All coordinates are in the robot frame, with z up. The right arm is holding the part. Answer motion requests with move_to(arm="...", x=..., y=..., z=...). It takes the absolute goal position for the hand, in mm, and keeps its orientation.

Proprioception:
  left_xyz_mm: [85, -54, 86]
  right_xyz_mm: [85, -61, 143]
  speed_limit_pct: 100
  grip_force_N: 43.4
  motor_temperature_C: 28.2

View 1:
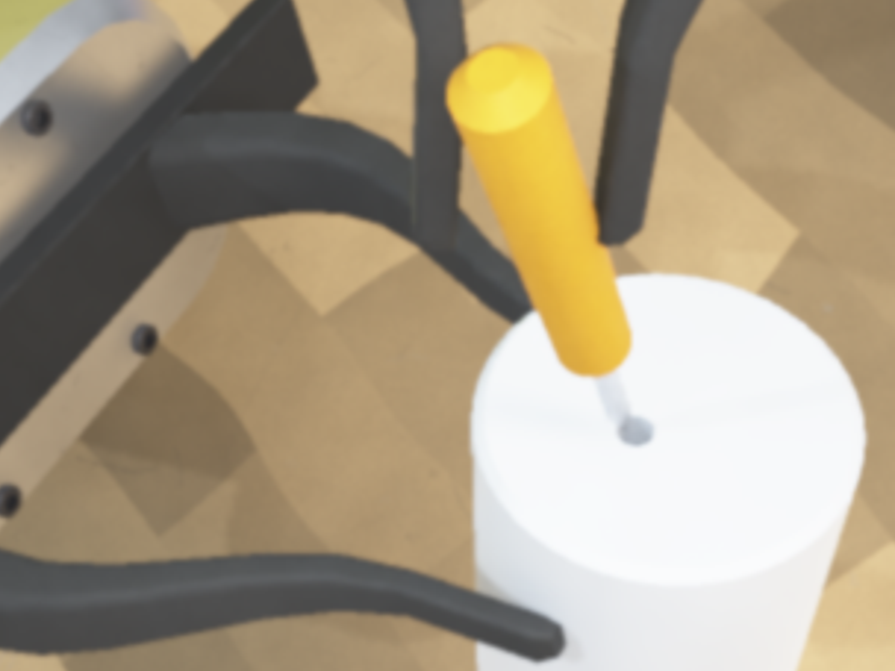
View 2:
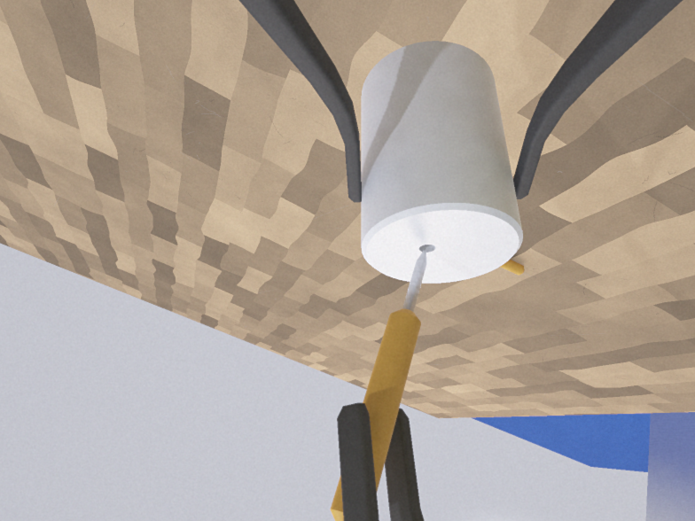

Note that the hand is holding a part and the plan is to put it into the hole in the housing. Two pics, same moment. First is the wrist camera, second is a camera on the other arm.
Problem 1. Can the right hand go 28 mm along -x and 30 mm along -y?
move_to(arm="right", x=57, y=-91, z=143)
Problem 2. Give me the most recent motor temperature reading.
28.2 C
